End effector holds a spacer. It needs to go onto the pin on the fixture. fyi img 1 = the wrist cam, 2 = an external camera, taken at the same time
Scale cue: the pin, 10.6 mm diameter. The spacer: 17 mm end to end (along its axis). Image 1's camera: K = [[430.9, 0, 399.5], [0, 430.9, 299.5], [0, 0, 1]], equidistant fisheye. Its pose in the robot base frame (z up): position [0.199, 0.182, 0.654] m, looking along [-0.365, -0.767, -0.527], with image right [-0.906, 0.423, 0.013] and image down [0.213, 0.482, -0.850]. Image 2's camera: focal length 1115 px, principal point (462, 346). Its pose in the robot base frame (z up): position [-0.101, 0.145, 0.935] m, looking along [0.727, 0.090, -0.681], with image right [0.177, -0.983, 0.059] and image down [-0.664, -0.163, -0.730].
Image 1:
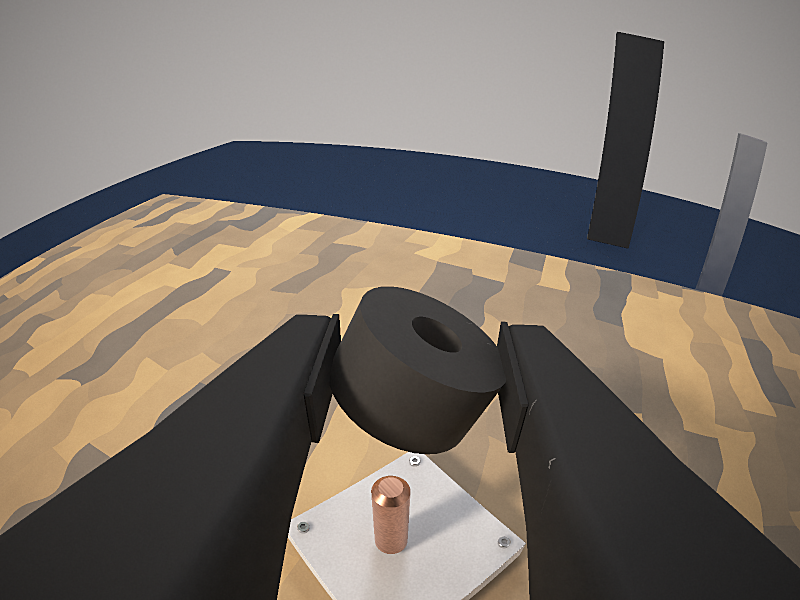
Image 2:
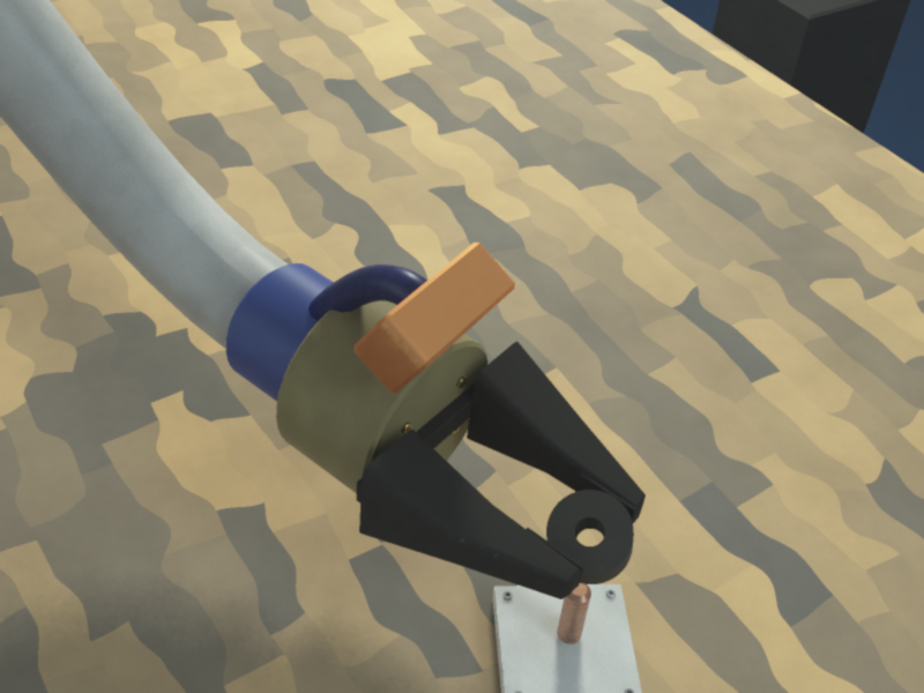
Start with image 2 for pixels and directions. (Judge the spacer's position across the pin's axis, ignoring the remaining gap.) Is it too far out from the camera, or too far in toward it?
Too far in toward the camera, 2.2 mm.

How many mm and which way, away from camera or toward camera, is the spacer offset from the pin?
2.2 mm toward the camera.

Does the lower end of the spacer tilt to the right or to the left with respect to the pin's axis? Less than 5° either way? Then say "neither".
neither

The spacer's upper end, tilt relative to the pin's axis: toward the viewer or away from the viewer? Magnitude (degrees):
toward, 25°
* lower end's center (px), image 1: (399, 395)
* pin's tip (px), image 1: (390, 487)
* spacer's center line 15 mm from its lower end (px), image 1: (432, 342)
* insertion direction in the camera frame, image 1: [-0.01, 0.85, 0.53]
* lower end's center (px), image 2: (590, 542)
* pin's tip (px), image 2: (579, 589)
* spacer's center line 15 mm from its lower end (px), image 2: (589, 533)
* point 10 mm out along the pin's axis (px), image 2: (582, 574)
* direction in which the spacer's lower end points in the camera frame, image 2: [0.12, 0.40, 0.91]
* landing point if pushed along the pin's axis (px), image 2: (579, 593)
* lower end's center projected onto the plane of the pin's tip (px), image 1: (397, 484)
